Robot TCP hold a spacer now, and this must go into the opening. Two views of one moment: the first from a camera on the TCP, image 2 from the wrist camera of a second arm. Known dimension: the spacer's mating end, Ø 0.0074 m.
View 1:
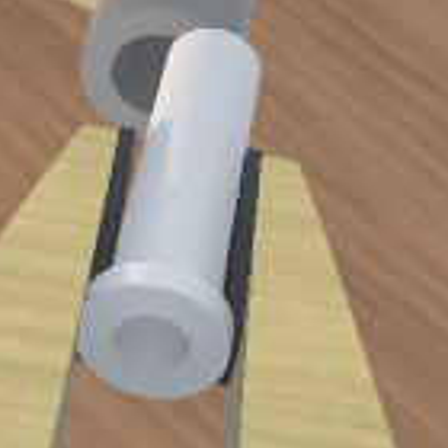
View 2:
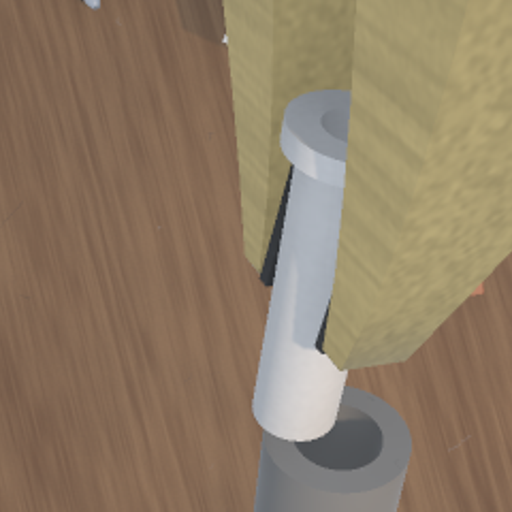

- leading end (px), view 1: (213, 66)
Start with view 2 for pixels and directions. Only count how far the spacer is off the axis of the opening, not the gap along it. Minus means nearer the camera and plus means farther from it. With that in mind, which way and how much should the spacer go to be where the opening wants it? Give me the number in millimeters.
-2.0 mm
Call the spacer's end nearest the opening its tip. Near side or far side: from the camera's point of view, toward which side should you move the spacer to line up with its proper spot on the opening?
Near side
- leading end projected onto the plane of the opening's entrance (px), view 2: (294, 412)
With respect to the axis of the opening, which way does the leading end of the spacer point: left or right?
left
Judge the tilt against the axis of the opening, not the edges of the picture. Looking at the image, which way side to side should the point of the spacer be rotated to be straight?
Right
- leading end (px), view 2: (294, 409)
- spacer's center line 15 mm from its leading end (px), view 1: (184, 196)
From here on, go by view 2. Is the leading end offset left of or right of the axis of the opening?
left
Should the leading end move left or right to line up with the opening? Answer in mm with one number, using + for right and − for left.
4.1
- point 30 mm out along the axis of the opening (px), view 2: (395, 129)
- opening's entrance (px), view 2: (338, 436)
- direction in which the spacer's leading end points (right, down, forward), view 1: [0.13, -0.49, 0.86]
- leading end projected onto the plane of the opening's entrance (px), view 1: (214, 63)
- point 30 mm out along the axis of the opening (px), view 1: (99, 362)
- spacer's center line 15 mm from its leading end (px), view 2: (323, 276)
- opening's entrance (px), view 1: (160, 75)
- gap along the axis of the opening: 0.3 mm
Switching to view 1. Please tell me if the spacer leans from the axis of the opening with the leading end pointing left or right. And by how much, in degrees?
2° right
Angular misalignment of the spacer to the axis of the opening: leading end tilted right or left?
right
